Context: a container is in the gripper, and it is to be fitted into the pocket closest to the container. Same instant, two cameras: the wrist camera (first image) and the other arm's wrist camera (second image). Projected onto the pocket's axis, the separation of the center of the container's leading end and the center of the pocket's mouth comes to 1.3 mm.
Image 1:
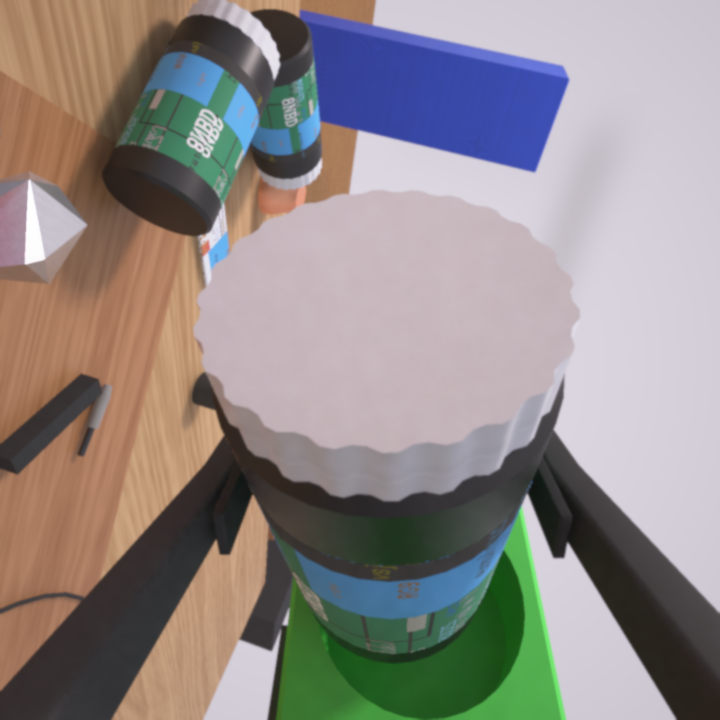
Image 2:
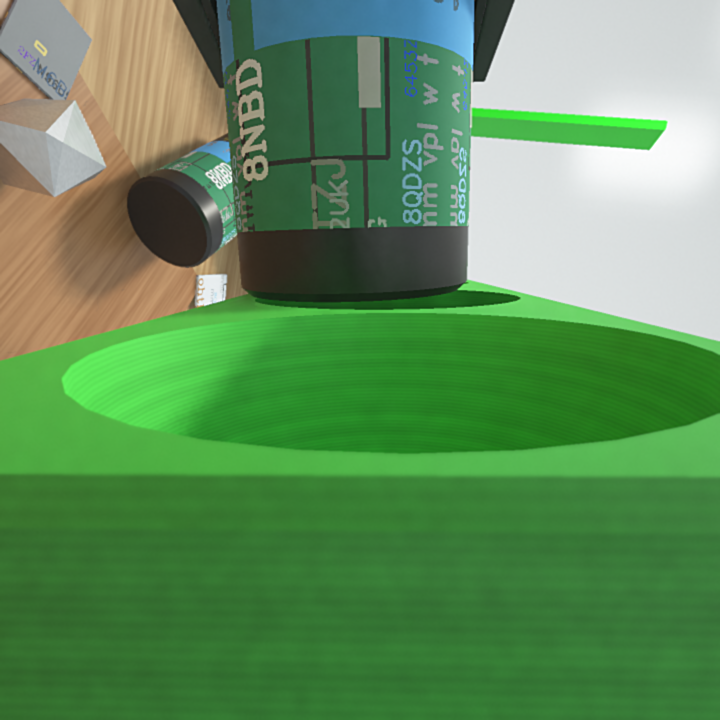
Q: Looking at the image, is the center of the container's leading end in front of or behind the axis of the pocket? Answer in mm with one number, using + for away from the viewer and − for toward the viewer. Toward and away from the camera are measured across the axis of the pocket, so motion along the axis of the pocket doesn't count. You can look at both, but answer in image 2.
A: +10.0

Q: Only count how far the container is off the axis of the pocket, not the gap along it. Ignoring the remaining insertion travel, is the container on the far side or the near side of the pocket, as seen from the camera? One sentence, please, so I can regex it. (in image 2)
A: It is on the far side.

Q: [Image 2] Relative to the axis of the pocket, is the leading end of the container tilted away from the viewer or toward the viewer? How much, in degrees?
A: 2 degrees away

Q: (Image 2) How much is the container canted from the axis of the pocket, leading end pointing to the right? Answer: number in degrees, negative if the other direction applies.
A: +1

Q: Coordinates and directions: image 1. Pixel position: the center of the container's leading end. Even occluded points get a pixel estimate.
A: (391, 559)

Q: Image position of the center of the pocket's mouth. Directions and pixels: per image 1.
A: (419, 594)

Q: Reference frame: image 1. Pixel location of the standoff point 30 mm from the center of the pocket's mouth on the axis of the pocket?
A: (423, 554)

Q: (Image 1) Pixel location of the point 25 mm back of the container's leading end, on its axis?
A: (390, 527)

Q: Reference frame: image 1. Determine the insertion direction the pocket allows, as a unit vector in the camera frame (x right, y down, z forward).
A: [0.04, 0.69, 0.73]

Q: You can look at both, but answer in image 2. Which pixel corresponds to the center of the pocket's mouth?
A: (386, 296)

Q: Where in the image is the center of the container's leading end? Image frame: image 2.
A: (354, 289)

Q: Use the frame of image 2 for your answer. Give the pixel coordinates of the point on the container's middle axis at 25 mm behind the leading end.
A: (351, 188)

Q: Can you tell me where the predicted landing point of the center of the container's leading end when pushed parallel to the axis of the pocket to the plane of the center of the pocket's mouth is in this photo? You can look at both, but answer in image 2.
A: (354, 294)

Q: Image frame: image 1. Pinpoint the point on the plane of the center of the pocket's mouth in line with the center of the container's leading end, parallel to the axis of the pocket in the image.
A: (391, 561)

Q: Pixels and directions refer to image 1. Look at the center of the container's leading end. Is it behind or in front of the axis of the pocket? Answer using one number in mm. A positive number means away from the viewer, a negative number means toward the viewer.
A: +9.1

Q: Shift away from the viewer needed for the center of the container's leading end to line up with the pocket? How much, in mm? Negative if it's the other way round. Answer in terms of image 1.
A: -9.1
